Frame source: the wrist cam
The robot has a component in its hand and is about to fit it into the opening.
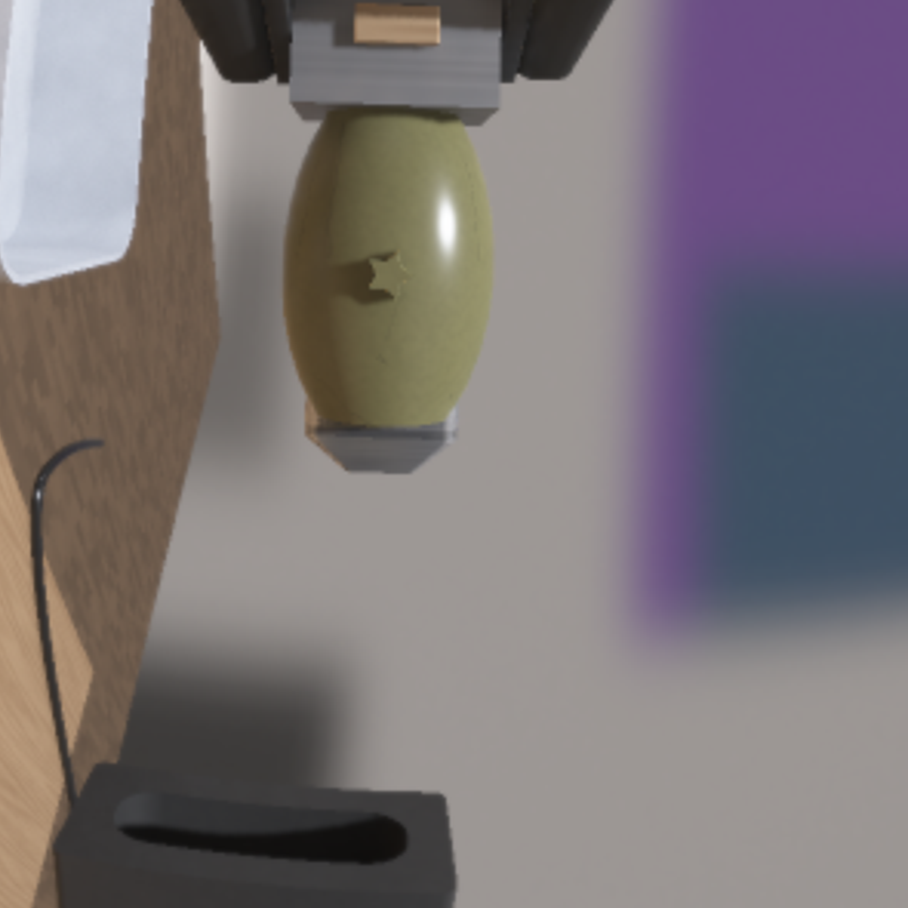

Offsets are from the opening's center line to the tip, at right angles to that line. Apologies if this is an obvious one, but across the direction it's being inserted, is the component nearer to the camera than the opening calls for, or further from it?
further
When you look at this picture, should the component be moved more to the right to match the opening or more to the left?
left
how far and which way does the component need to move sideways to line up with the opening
7.1 mm left
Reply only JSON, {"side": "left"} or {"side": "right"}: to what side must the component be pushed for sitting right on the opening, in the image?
{"side": "left"}
